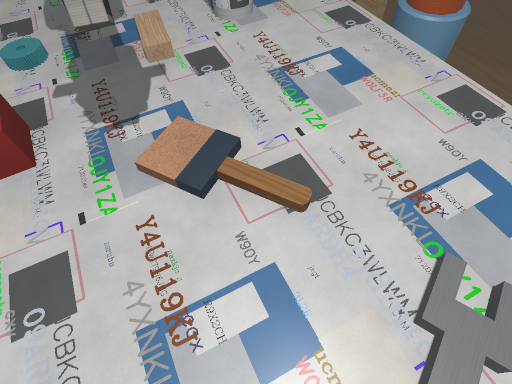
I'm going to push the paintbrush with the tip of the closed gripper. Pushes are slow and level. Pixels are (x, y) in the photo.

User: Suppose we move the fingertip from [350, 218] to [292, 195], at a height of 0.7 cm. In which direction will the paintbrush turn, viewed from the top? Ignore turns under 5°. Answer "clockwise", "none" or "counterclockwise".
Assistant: none
